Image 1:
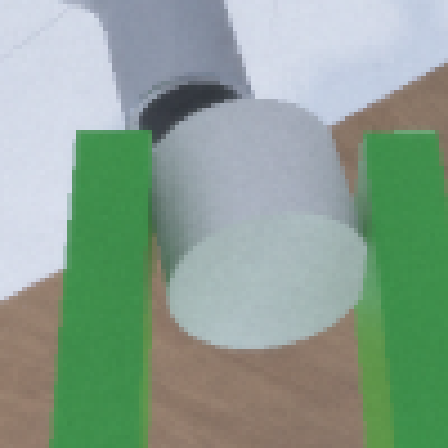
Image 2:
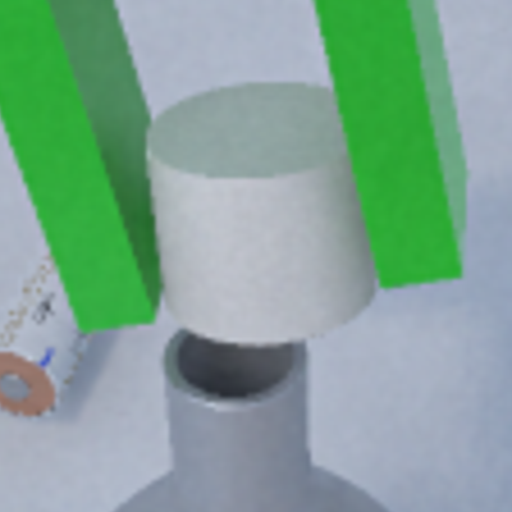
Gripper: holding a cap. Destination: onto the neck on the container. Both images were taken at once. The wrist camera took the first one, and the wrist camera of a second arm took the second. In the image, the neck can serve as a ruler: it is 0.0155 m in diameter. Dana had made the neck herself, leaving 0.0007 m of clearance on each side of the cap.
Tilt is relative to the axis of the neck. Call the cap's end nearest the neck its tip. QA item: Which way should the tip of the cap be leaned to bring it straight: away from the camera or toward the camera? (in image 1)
The tip should be leaned 11° toward the camera.
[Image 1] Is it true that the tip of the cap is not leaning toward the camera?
Yes
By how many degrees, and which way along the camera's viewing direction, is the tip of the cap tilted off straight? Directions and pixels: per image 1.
11° away from the camera
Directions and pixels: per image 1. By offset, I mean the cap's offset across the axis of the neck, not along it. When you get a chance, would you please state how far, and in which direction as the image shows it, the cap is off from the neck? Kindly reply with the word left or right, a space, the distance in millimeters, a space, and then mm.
right 4 mm
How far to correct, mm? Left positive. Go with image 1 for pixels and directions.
4 mm
